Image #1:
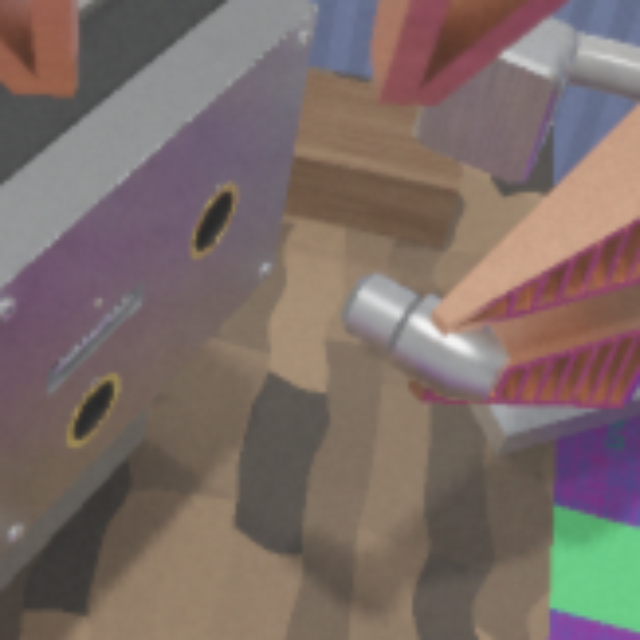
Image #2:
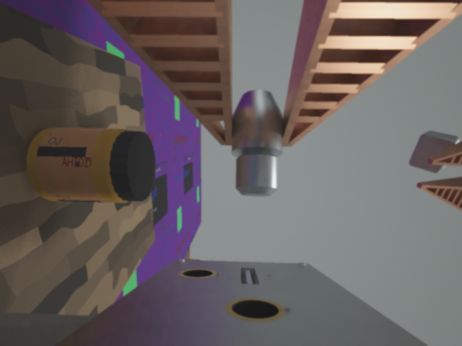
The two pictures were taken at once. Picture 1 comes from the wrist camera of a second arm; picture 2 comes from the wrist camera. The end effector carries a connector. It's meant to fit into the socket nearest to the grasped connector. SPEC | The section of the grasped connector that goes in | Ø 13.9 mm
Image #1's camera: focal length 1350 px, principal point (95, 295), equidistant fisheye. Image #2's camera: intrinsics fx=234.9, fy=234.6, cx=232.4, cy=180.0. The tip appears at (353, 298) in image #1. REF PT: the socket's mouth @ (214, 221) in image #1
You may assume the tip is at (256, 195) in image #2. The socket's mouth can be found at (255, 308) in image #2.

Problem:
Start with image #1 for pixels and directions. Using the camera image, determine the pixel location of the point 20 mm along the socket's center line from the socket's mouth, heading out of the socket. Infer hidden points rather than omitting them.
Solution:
(292, 264)

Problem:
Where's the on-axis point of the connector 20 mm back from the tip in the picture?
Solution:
(437, 345)

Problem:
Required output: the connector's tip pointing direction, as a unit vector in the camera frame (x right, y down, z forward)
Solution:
[-0.79, -0.47, 0.39]

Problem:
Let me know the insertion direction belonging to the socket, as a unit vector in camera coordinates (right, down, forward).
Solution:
[-0.79, -0.47, 0.39]

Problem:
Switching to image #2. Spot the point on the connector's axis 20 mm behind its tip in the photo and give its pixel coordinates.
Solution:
(257, 136)

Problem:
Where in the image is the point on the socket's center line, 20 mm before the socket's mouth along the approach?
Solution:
(255, 241)

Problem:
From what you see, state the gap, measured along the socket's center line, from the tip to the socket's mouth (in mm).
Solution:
35

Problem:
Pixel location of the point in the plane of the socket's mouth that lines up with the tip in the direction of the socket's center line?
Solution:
(255, 308)

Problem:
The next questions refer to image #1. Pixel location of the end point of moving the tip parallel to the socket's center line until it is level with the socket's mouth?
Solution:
(214, 221)

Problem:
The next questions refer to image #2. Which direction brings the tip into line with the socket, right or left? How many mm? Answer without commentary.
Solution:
0 mm
